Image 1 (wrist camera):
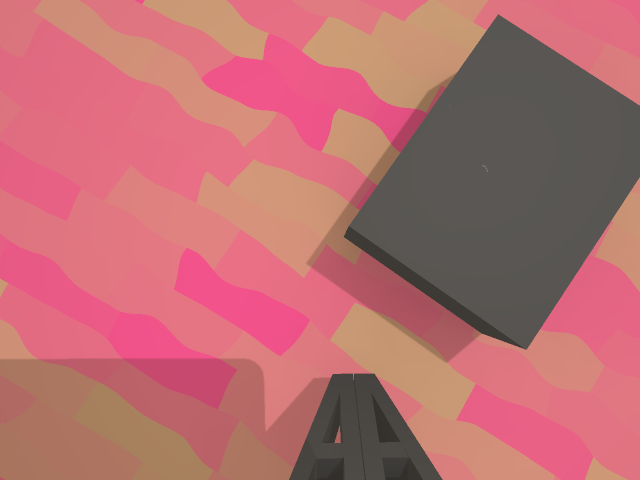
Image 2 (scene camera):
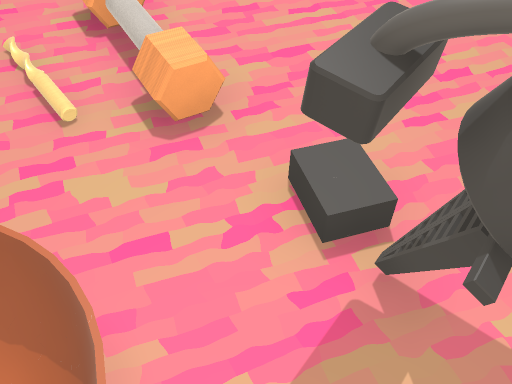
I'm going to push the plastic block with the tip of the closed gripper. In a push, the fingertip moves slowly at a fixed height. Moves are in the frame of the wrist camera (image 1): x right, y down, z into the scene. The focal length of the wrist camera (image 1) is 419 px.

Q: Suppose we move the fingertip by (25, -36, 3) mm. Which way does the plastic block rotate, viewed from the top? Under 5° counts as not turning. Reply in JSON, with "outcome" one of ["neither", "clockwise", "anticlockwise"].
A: {"outcome": "neither"}

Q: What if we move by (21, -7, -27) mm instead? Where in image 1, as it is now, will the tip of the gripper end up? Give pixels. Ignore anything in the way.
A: (491, 406)

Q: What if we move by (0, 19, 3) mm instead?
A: (352, 461)
